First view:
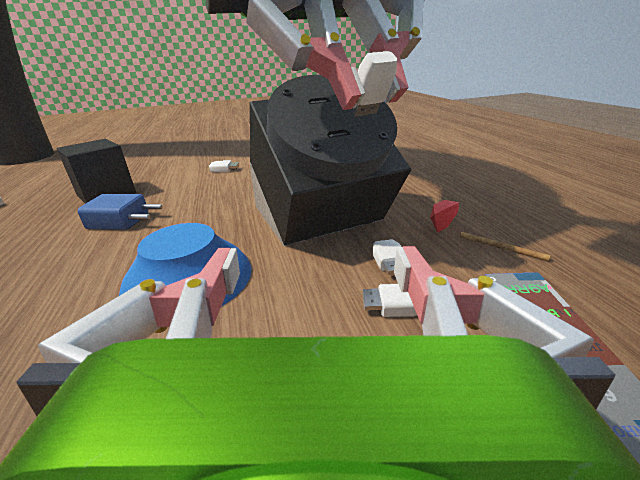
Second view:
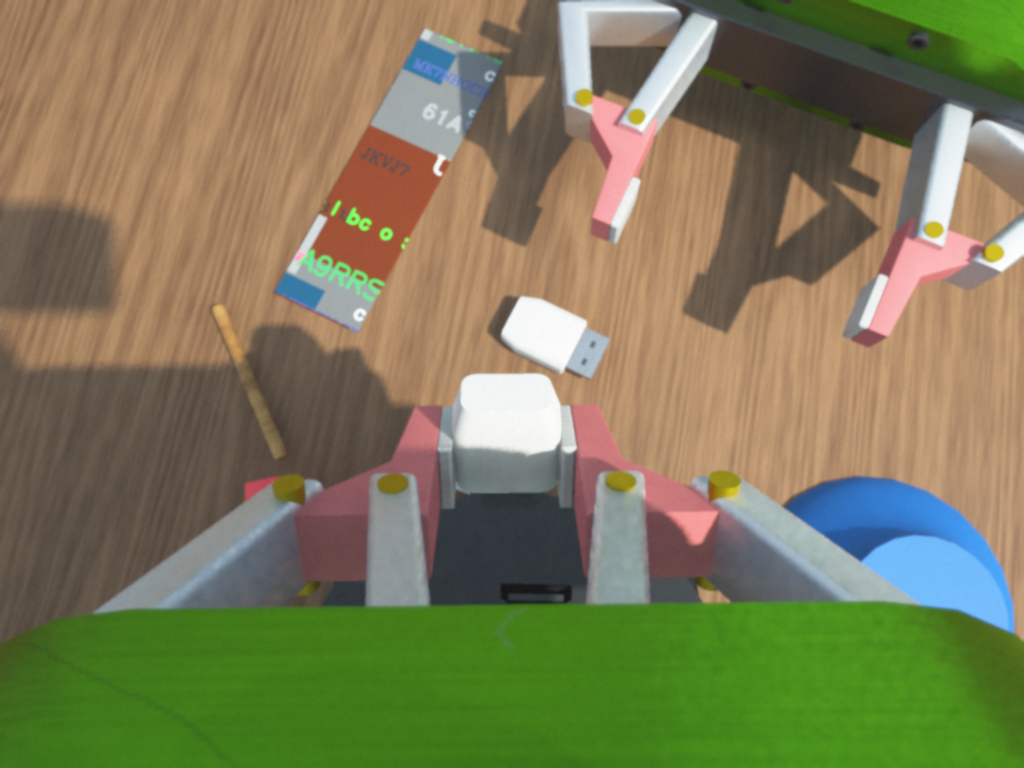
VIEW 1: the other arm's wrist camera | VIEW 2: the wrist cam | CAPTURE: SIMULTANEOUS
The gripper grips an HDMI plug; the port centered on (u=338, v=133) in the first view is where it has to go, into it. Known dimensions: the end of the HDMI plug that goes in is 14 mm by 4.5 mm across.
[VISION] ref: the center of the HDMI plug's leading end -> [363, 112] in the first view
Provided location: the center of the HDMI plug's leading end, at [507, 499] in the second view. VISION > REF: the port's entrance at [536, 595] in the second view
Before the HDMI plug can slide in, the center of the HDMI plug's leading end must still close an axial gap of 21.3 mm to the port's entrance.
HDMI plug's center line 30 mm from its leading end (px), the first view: [381, 59]
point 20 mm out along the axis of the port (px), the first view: [346, 104]
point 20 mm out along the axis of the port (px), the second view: [538, 545]
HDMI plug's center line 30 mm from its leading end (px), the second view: [506, 396]
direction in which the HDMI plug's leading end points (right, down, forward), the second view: [0.00, 0.66, 0.75]
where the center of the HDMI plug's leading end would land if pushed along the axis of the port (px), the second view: [507, 554]
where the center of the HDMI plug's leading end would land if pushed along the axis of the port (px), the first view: [353, 142]

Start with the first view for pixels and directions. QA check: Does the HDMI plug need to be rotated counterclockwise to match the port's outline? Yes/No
No

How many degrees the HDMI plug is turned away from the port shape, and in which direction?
2° counterclockwise

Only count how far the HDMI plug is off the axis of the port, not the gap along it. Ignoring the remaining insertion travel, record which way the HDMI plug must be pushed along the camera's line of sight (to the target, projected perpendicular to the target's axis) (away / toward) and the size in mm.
Away, 3.8 mm

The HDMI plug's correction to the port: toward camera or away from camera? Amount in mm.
Away from camera, 3.8 mm.
